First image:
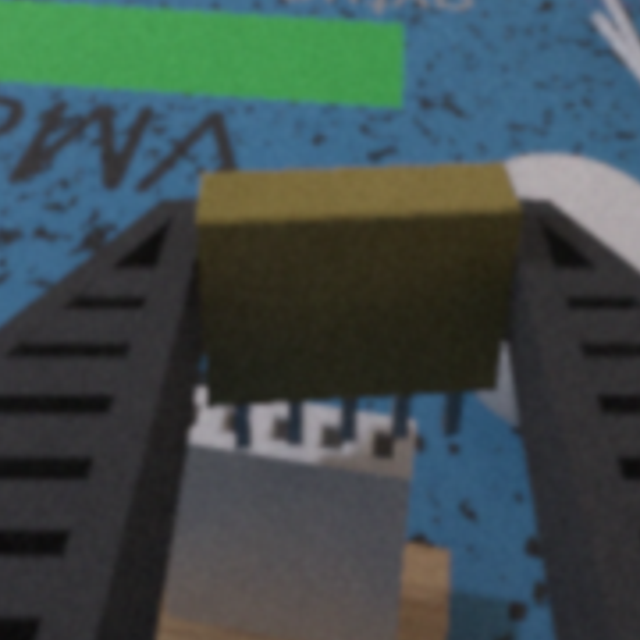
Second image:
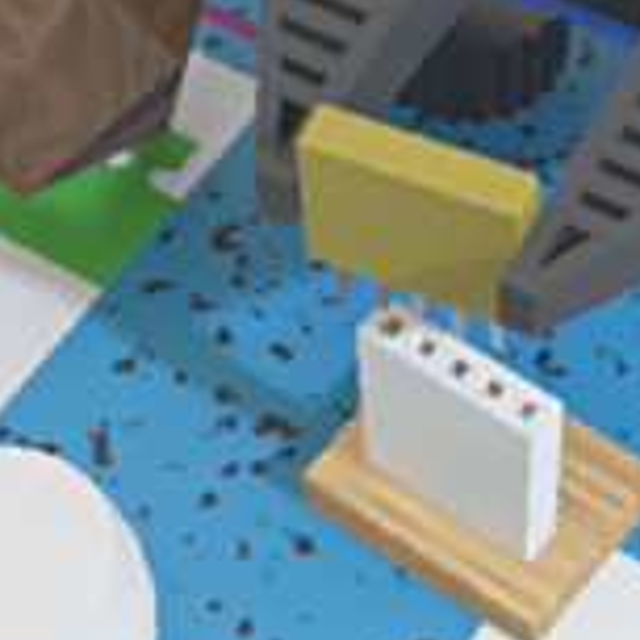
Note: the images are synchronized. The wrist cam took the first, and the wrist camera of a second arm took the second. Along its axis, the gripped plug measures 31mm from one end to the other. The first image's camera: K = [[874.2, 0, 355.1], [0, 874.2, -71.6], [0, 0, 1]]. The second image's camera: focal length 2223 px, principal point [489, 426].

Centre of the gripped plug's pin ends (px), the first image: [348, 435]
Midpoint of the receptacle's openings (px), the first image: [284, 428]
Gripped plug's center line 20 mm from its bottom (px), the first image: [354, 285]
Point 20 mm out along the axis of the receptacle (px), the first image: [284, 284]
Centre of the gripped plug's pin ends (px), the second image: [421, 317]
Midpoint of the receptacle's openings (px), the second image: [458, 366]
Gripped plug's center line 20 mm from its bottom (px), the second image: [418, 218]
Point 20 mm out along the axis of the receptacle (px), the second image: [457, 269]
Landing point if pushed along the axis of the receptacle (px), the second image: [422, 330]
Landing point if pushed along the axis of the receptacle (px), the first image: [347, 454]
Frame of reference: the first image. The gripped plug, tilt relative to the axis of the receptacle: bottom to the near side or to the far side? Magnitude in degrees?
0°
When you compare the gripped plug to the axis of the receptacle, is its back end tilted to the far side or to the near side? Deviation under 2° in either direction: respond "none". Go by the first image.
none
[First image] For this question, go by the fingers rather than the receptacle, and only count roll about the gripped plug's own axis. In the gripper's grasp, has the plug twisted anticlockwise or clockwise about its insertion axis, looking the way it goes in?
Anticlockwise
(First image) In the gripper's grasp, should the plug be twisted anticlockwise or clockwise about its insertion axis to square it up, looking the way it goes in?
Clockwise
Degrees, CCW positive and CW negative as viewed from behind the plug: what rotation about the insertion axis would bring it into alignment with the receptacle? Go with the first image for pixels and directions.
-14°
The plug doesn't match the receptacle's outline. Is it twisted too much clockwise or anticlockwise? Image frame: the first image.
anticlockwise
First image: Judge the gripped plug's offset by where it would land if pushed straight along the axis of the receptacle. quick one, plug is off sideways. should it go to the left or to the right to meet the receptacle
to the left
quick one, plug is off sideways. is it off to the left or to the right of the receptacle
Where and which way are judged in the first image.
to the right
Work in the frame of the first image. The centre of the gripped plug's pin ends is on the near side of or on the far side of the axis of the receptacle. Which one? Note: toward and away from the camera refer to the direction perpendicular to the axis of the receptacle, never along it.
Near side
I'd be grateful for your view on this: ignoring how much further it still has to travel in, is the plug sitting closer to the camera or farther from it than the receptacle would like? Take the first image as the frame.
closer
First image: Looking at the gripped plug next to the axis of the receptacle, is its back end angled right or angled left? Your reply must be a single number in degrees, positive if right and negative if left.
0
